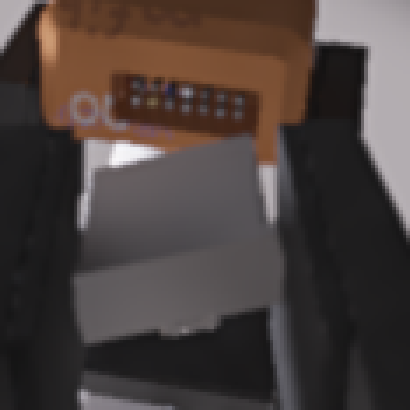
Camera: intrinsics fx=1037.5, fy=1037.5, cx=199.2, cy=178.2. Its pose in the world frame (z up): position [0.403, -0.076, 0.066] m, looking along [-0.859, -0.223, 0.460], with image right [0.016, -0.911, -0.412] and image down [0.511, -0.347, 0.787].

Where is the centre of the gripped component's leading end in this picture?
(177, 177)

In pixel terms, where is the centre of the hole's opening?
(184, 106)

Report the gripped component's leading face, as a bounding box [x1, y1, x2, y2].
[88, 132, 264, 221]

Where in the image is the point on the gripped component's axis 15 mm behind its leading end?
(178, 255)

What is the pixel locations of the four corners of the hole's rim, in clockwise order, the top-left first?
(110, 70), (262, 92), (256, 142), (109, 120)

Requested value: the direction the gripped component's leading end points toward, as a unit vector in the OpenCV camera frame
[-0.03, -0.47, 0.88]

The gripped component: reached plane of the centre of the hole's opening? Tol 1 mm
no

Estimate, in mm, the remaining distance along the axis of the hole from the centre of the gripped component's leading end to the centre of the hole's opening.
13.9 mm

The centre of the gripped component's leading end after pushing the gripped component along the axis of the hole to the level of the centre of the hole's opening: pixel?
(199, 109)

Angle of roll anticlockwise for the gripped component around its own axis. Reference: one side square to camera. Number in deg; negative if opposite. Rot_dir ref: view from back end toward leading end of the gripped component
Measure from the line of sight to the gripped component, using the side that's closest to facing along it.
13

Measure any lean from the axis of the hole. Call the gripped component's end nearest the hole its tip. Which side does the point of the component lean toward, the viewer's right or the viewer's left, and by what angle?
The viewer's left, 9°

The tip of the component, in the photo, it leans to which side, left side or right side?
left

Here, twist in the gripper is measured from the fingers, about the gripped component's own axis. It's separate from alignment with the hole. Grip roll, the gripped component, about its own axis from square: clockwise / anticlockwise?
anticlockwise

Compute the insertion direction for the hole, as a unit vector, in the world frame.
[-0.98, -0.14, -0.14]

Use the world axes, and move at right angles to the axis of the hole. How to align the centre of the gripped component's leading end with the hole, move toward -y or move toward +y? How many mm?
1.6 mm +y

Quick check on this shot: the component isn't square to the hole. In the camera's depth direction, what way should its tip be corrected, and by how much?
Toward the camera, 10°

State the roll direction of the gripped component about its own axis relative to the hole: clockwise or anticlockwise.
anticlockwise

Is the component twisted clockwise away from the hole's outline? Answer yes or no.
No

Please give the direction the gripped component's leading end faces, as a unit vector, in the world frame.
[-1.00, -0.01, 0.05]
